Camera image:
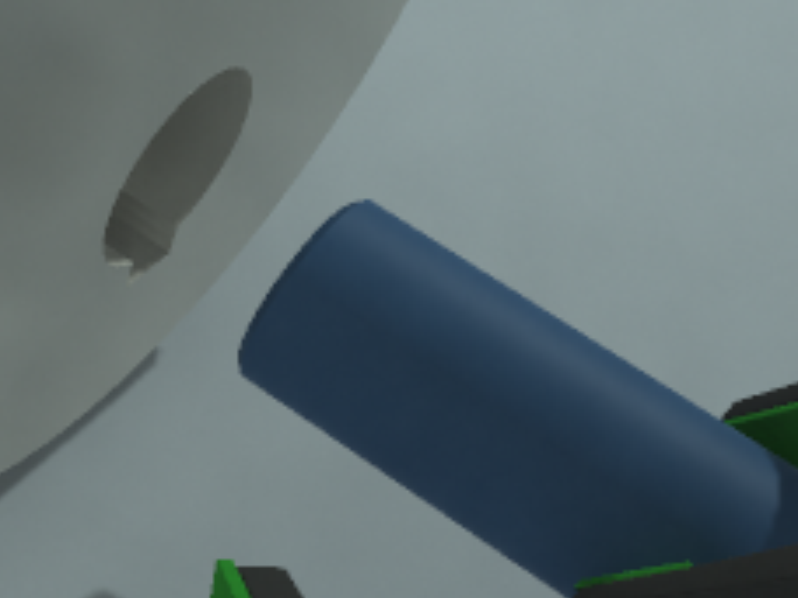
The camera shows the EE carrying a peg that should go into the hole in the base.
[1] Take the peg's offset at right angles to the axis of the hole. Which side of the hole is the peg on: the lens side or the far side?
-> the far side

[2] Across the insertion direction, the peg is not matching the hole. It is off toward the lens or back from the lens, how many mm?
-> Back from the lens, 3 mm.

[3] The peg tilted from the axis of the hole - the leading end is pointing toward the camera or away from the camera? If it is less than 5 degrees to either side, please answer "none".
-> none

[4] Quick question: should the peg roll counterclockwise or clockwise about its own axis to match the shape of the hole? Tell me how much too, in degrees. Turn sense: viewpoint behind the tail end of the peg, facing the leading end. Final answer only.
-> Clockwise, 9 degrees

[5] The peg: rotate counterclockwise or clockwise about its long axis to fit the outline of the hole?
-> Clockwise

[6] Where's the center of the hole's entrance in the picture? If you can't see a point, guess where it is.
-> (178,169)

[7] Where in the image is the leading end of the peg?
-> (297,284)

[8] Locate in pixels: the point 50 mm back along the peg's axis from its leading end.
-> (676,533)

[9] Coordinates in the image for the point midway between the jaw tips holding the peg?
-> (664,533)

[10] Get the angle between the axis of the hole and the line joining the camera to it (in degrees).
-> 71 degrees

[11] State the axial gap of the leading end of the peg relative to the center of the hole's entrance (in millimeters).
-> 19 mm

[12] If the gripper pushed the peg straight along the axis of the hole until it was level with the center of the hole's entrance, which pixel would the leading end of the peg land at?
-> (169,198)
